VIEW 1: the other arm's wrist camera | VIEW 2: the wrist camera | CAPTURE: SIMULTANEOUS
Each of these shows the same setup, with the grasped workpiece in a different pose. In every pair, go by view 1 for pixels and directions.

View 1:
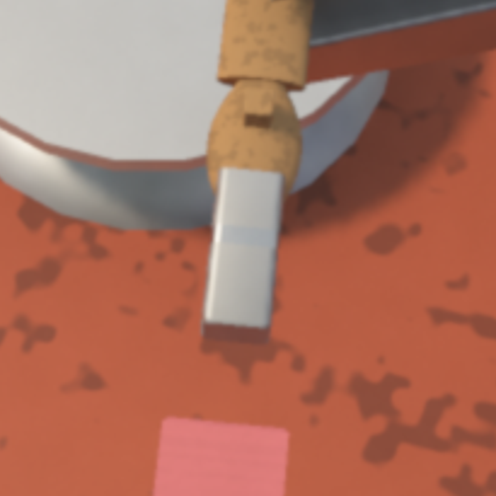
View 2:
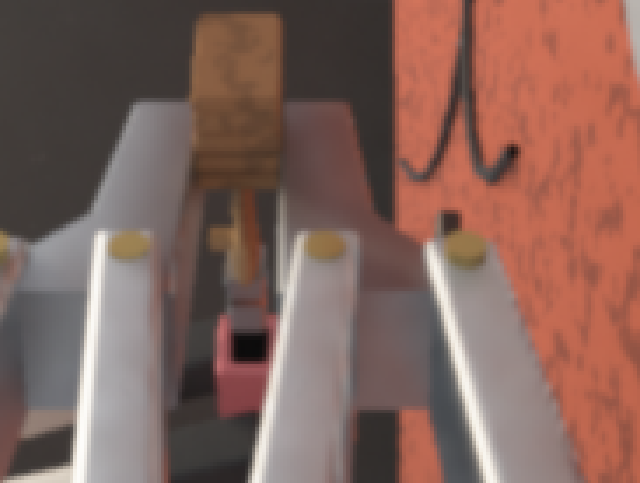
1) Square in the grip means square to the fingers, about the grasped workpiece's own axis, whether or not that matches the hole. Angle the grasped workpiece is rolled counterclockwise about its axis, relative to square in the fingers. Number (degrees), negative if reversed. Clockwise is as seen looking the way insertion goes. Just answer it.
0
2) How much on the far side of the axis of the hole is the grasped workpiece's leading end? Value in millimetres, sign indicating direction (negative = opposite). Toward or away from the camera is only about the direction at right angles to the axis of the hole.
0.0
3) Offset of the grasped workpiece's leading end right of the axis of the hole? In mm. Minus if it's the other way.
0.0
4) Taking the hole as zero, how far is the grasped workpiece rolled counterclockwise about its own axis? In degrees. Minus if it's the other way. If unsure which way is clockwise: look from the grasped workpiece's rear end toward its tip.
0
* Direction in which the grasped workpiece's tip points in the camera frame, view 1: [-0.08, 0.88, -0.47]

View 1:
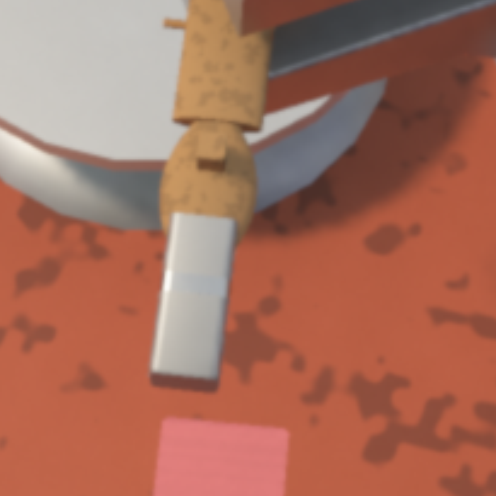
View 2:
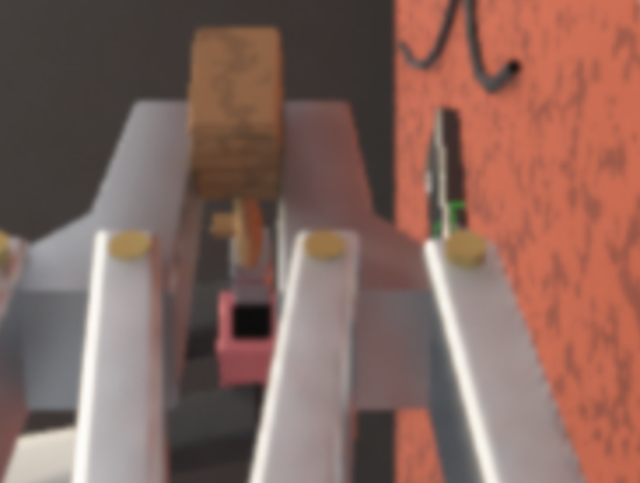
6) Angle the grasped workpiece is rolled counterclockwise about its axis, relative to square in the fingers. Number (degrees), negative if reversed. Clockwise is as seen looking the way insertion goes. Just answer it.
0
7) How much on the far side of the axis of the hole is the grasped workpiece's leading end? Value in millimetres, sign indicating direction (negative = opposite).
0.4
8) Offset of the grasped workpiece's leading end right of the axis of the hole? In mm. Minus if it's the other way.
-3.8
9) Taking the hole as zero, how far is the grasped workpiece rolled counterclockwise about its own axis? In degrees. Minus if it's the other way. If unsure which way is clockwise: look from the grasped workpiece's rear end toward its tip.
0
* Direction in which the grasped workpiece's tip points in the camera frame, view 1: [-0.10, 0.88, -0.46]

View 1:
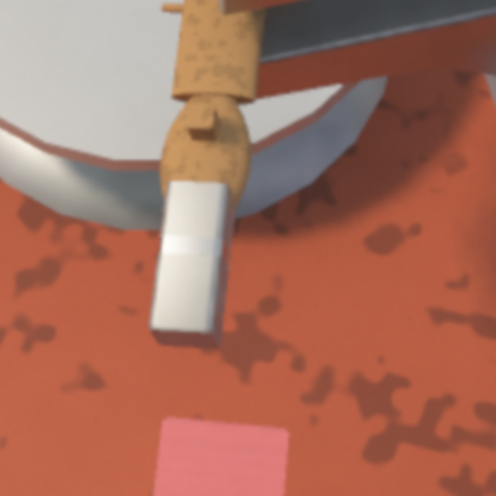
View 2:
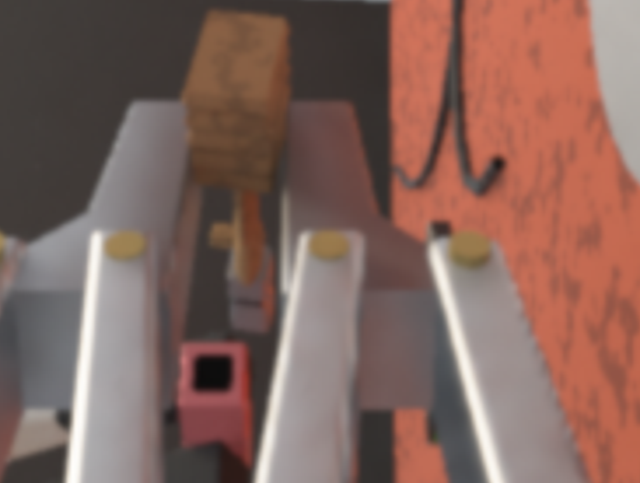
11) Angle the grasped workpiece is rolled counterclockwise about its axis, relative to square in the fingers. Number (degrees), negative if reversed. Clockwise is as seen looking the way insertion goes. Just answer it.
-9
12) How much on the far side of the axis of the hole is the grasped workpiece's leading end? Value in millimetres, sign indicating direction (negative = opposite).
6.5
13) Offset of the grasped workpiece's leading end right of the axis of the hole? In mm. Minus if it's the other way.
-4.2
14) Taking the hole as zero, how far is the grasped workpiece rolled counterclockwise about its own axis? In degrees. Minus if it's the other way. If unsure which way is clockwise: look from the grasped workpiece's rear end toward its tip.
-9
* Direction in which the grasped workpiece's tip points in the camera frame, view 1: [-0.08, 0.88, -0.46]

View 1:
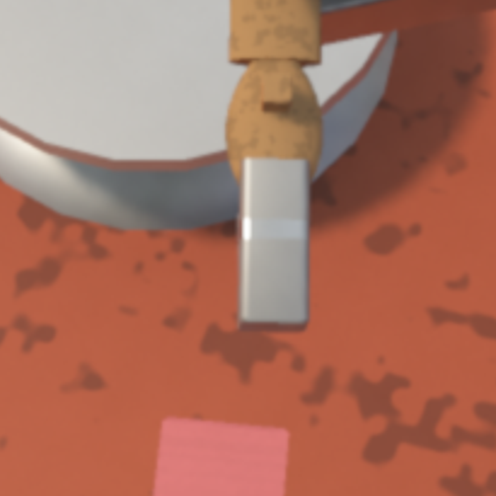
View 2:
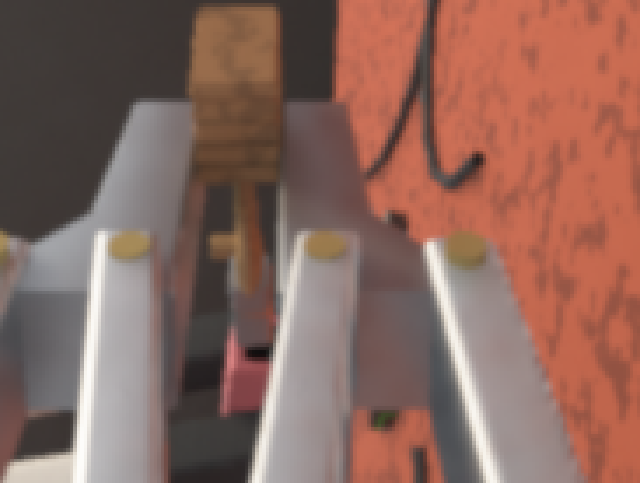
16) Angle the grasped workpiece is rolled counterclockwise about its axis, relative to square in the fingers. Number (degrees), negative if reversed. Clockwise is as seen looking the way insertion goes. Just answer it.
0
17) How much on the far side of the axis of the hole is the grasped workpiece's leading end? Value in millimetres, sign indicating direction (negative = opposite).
-2.1
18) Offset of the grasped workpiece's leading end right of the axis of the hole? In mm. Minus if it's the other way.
3.0
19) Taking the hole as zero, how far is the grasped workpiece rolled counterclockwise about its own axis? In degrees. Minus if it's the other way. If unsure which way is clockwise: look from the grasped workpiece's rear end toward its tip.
0
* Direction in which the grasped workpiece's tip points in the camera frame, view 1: [0.00, 0.93, -0.36]
